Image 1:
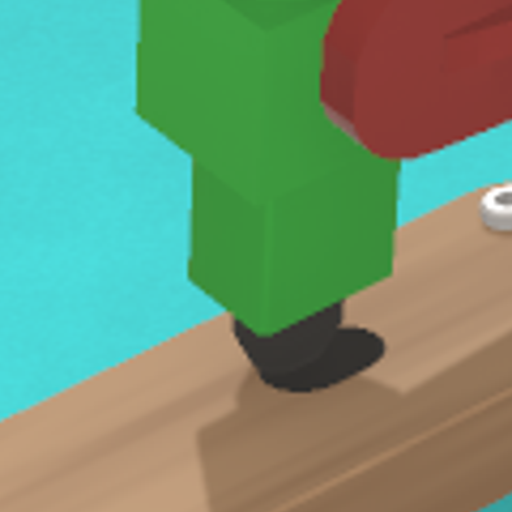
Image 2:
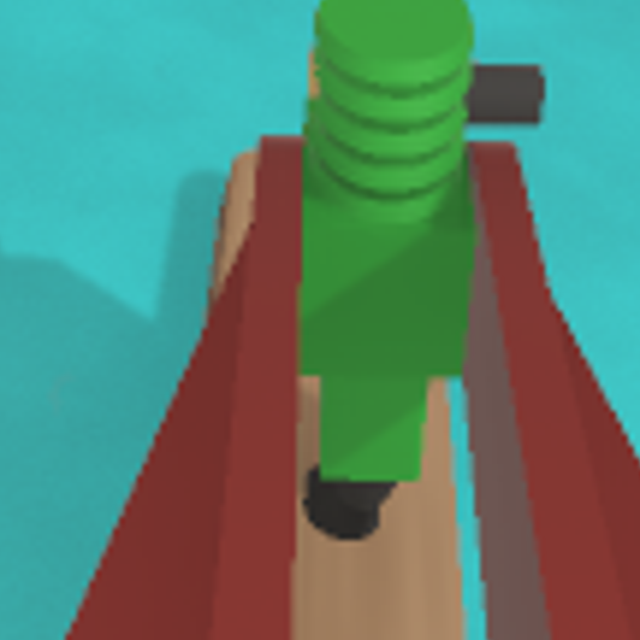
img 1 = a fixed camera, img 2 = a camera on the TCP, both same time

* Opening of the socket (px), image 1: [321, 359]
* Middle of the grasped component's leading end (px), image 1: [286, 351]
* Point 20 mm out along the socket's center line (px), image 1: [295, 120]
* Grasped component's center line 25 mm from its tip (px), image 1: [302, 78]
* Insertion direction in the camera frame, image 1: [0.08, 0.81, 0.58]
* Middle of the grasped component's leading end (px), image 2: [364, 487]
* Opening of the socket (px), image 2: [341, 500]
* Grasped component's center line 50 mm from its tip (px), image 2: [394, 24]
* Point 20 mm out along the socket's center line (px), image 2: [397, 338]
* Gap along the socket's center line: 0.6 mm
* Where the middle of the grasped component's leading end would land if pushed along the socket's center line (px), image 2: [363, 491]
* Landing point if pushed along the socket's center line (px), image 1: [286, 358]
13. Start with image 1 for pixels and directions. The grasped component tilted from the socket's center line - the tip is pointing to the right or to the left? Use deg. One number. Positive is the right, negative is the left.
-8
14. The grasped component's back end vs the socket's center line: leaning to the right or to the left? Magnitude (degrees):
Right, 8°
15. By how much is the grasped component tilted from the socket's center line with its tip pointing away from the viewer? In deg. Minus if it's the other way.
9
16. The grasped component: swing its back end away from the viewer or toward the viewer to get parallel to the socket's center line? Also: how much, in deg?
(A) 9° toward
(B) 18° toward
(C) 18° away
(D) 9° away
D
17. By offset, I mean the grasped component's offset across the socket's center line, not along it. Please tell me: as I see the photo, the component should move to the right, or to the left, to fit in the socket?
To the right
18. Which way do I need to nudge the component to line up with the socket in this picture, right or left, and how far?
Right, 2.6 mm
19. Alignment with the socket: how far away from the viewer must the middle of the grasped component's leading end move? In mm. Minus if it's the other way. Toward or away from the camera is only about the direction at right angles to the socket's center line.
-0.7
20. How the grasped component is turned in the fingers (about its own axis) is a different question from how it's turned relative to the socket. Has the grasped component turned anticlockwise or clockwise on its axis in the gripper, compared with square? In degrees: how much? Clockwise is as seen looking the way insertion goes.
0°
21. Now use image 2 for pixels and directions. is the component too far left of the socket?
no
